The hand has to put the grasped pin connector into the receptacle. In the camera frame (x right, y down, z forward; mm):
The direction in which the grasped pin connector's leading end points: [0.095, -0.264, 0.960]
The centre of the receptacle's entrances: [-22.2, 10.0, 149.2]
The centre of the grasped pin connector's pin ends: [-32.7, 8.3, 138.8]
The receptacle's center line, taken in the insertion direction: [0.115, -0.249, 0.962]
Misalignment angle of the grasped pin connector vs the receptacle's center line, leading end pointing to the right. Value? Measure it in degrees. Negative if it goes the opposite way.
-1

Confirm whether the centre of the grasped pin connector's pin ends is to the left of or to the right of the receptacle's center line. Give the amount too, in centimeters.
left, 0.93 cm

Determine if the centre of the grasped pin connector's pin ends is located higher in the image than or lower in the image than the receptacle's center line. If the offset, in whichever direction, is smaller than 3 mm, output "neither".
higher

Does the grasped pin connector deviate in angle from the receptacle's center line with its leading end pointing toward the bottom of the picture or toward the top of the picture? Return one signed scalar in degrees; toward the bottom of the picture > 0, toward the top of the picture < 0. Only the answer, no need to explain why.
-1
